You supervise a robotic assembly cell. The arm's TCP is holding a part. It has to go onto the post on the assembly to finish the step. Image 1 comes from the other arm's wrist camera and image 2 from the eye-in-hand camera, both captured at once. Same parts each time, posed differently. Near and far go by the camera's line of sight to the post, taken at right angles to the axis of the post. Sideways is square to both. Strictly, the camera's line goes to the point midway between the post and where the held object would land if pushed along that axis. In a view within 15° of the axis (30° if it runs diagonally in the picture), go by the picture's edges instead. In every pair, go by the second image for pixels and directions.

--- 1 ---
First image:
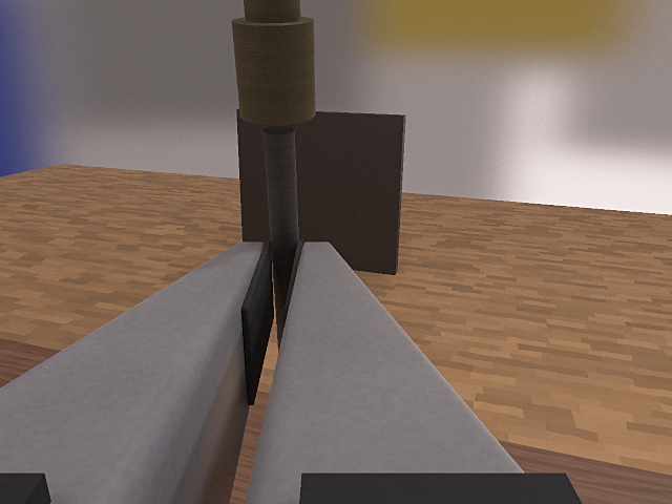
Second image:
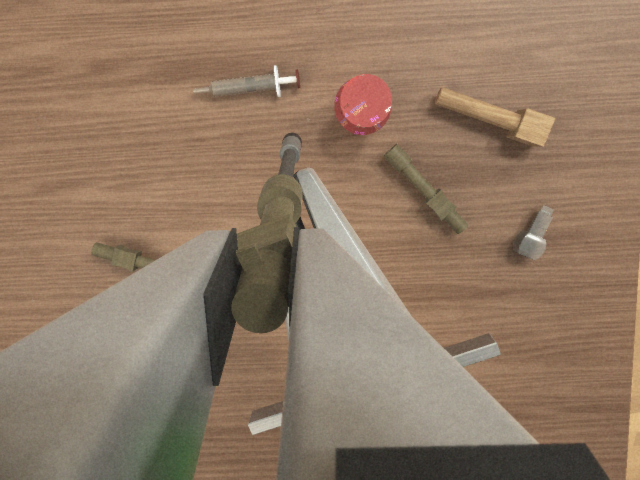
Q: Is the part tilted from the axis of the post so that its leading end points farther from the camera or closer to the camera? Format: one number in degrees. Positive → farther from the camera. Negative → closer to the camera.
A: 0
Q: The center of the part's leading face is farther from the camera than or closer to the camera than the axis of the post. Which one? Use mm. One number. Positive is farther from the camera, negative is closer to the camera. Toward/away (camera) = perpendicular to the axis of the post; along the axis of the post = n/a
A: 0.0
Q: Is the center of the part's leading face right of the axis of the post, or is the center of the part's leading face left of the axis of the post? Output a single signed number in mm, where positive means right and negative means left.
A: 0.0
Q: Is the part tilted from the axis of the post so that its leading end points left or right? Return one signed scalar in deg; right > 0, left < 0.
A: 0
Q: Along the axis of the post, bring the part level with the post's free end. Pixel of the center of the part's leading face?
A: x=282, y=191

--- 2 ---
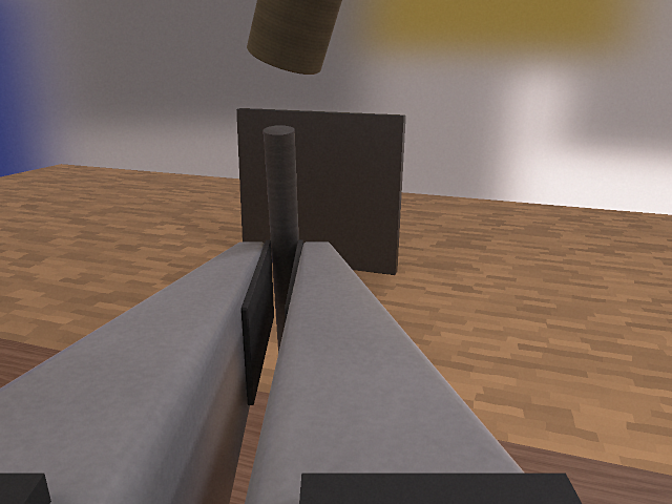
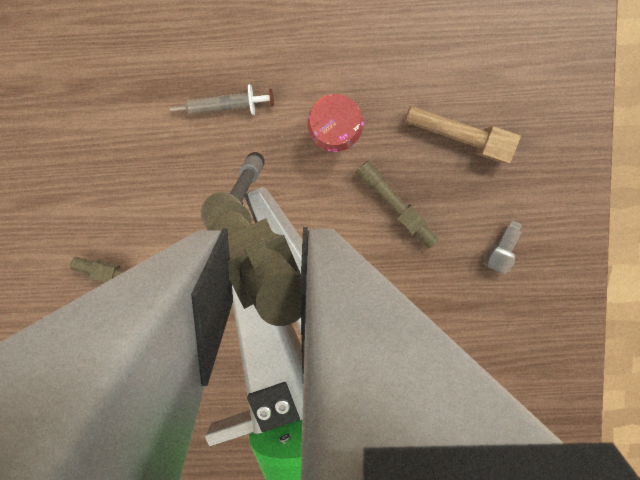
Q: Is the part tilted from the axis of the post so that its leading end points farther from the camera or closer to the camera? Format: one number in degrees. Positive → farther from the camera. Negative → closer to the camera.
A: 13
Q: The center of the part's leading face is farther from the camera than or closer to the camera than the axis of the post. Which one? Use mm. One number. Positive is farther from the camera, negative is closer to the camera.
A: -3.0
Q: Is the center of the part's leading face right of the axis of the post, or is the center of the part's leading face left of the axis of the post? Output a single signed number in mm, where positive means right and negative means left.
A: -1.9
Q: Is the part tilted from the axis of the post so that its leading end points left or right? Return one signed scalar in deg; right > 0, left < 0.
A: -13
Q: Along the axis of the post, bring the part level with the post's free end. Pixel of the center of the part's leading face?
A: x=227, y=202

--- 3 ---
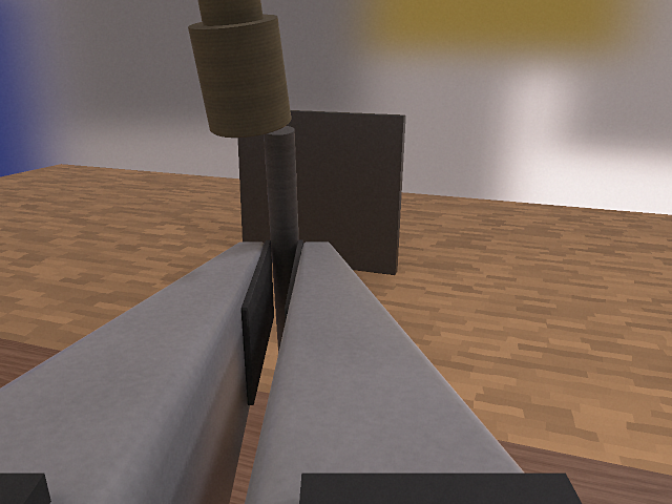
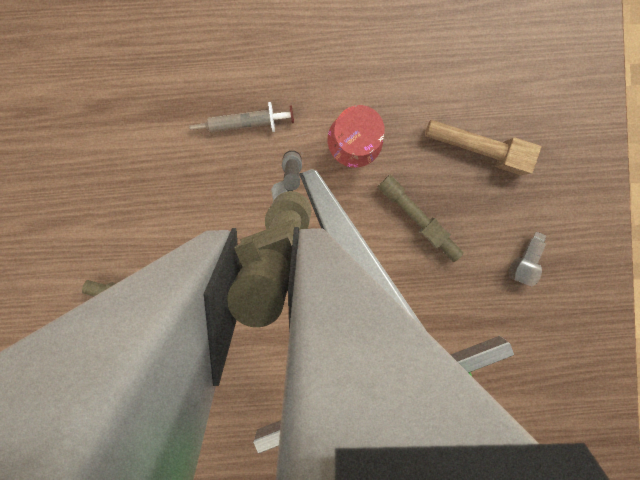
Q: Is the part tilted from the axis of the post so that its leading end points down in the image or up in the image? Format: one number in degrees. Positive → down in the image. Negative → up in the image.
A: -2
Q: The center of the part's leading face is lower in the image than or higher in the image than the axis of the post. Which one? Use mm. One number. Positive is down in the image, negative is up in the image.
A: 9.3
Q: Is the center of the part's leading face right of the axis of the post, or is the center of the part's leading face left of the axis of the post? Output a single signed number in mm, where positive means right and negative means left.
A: -0.3
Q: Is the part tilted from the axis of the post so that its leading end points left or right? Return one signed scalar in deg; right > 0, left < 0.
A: 5
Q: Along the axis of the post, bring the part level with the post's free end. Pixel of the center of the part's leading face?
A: x=291, y=209

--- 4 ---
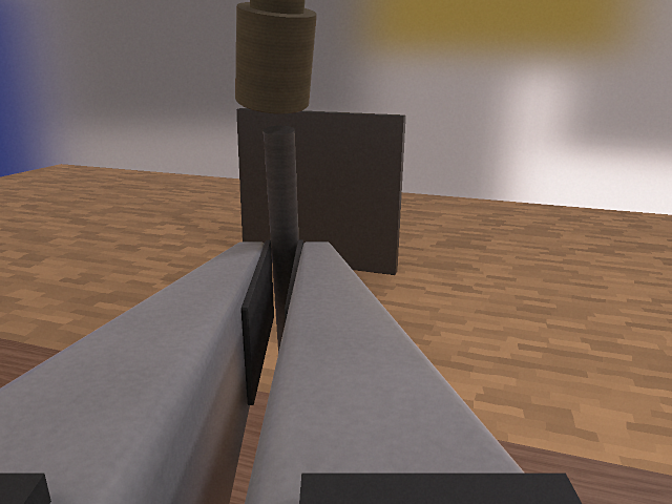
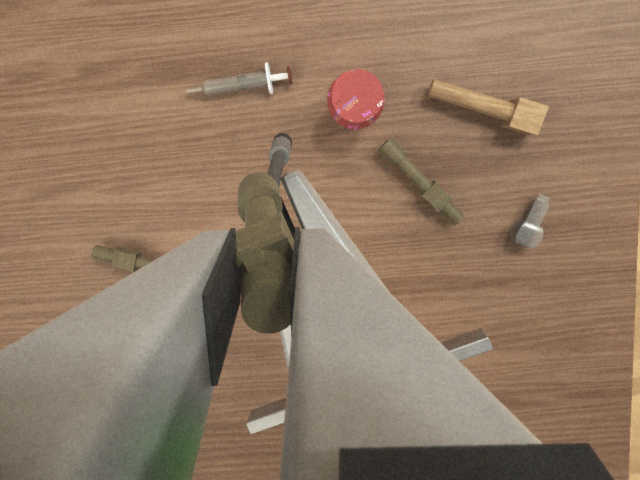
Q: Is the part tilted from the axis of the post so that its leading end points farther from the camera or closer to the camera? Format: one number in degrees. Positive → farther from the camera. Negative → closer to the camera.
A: 3
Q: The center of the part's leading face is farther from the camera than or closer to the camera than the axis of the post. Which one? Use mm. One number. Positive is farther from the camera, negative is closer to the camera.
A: -2.2
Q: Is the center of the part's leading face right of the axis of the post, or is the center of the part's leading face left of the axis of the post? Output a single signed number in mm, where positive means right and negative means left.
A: -3.7
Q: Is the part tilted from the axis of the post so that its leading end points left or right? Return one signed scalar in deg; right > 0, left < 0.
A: -6
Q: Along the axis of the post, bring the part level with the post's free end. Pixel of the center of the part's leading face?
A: x=259, y=188

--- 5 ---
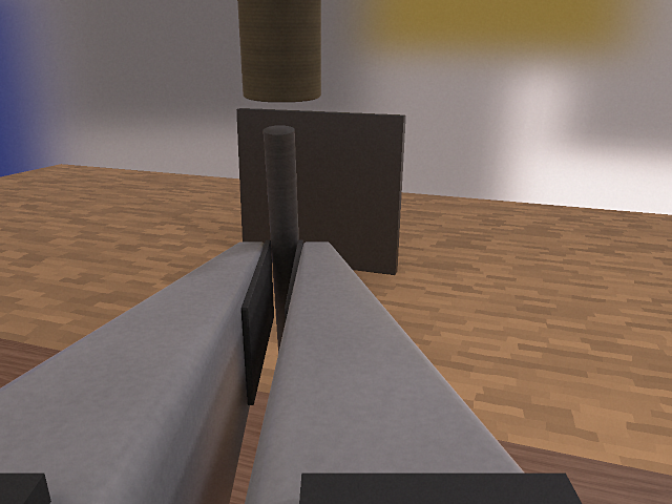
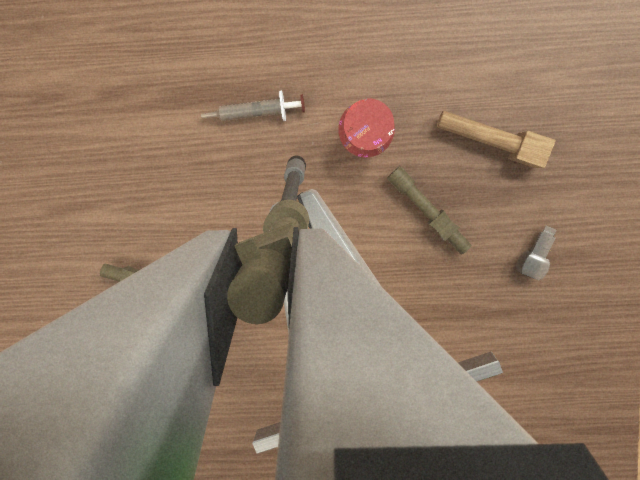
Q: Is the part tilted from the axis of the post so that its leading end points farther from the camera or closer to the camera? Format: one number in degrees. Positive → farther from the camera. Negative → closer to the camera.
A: 5
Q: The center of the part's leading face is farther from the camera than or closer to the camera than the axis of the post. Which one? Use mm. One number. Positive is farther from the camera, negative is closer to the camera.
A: 0.4
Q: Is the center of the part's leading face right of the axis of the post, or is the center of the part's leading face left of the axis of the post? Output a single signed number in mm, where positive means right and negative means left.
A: 1.5
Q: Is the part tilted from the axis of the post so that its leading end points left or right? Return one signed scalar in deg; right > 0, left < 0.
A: 3
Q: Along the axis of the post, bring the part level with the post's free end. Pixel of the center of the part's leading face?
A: x=290, y=214
